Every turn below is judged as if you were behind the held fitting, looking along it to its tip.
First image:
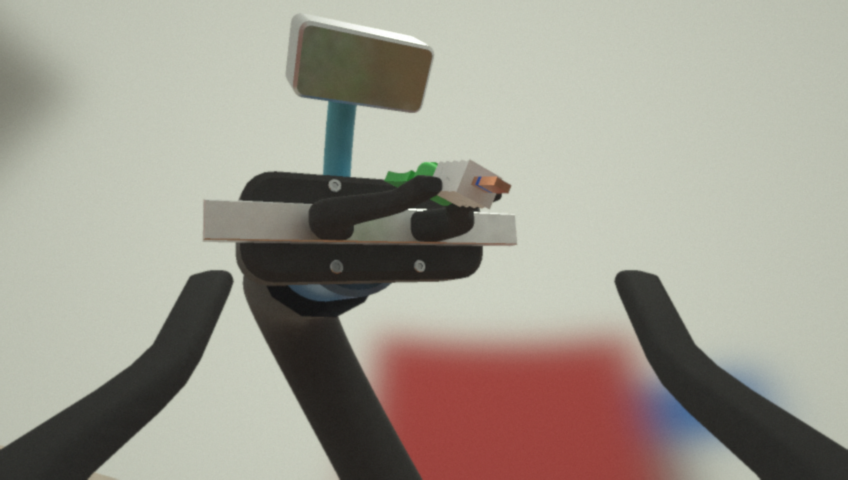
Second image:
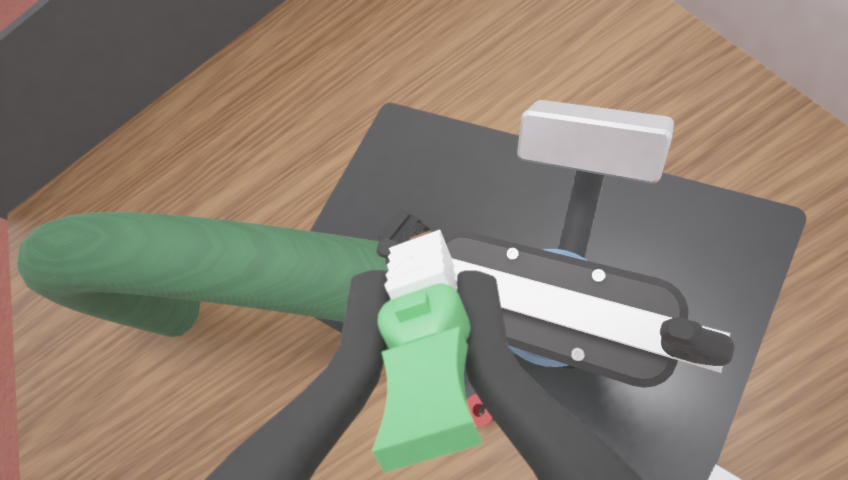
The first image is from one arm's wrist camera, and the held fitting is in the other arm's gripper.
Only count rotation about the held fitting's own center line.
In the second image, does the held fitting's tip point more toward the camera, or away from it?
Away
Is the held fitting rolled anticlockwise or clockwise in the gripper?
Anticlockwise
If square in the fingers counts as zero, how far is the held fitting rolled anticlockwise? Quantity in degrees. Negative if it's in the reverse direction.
21.1
